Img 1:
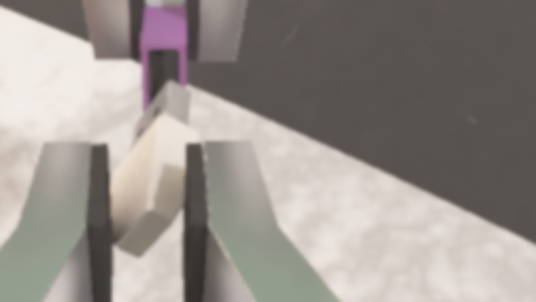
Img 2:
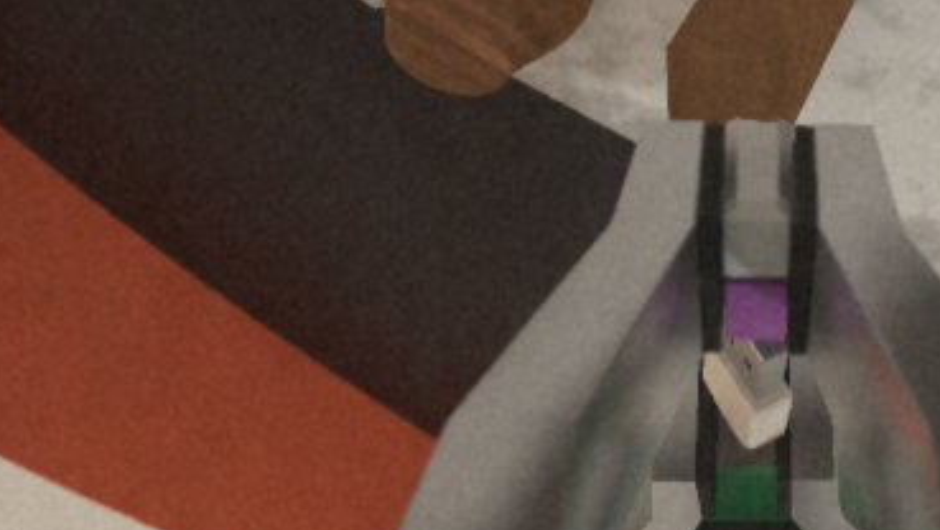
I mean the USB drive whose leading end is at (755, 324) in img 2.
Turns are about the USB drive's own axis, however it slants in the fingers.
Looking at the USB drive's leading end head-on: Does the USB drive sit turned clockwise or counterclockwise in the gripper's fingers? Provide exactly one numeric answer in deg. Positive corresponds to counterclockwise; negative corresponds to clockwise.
31
